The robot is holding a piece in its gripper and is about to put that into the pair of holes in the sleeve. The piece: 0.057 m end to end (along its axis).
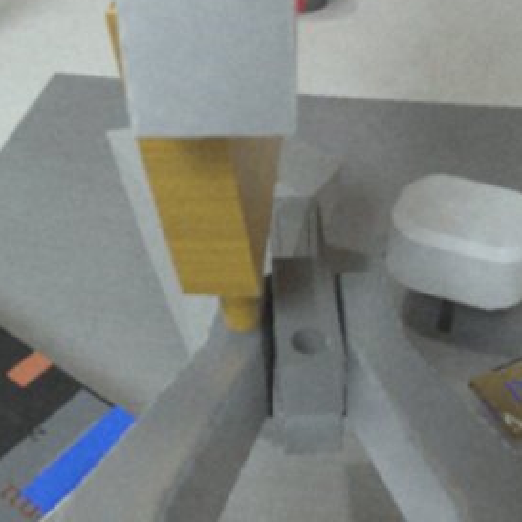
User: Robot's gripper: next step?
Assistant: Tilt the piece's tail end 6° right and 5° away from the camera, pivoting on its tip. Turn it 9° counterclockwise, as seen from its tail end. Shift the piece 7.6 mm right and 2.7 mm towards the camera. Then guide it straight in.
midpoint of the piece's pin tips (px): (254, 244)
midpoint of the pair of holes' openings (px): (300, 270)
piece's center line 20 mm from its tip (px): (235, 152)
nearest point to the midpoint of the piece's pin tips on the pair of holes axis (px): (300, 254)
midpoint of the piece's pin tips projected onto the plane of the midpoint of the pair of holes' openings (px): (255, 260)
